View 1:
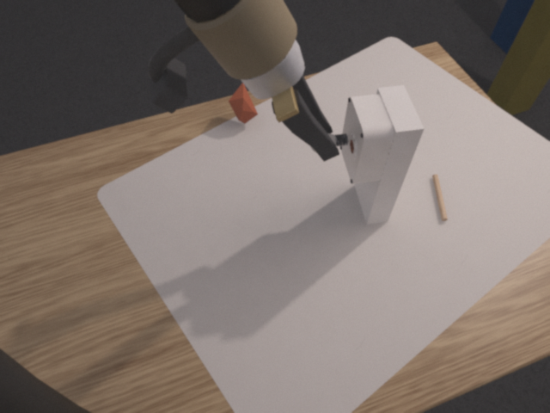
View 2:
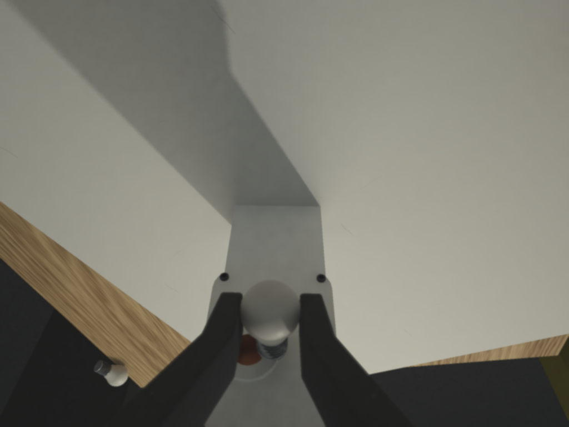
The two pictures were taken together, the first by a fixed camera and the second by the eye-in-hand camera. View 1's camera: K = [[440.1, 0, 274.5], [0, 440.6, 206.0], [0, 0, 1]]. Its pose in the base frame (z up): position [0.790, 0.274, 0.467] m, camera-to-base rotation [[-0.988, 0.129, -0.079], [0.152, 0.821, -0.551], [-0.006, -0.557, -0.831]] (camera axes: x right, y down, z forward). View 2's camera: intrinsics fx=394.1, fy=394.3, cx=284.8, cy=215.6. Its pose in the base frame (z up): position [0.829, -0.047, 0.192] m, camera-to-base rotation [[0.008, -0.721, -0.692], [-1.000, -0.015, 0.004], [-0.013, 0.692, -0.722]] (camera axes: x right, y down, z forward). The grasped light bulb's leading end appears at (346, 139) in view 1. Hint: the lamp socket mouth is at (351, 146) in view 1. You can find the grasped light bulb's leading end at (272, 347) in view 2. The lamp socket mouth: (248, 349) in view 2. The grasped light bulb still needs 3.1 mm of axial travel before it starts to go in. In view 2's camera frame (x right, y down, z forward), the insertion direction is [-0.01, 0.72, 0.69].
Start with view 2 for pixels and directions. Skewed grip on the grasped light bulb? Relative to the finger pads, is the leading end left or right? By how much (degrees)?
right, 0.8°

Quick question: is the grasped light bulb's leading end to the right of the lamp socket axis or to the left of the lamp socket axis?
right

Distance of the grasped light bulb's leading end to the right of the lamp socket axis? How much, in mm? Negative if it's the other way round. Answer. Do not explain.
+11

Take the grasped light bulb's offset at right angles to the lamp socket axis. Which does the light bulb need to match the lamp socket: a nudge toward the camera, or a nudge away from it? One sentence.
It needs a nudge away from the camera.

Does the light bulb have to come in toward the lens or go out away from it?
out

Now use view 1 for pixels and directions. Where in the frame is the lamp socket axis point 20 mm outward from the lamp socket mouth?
(333, 148)

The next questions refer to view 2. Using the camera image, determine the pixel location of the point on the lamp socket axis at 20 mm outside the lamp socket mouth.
(245, 325)

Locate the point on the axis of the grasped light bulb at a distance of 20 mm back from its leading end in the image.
(271, 323)

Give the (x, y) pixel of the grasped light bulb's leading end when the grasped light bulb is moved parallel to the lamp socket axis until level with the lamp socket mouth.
(272, 350)

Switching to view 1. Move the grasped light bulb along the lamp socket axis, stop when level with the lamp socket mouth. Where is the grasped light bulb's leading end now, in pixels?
(349, 138)

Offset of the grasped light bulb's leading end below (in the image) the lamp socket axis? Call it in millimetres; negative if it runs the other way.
-9

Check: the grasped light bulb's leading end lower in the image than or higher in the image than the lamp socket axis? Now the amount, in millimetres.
higher, 9 mm
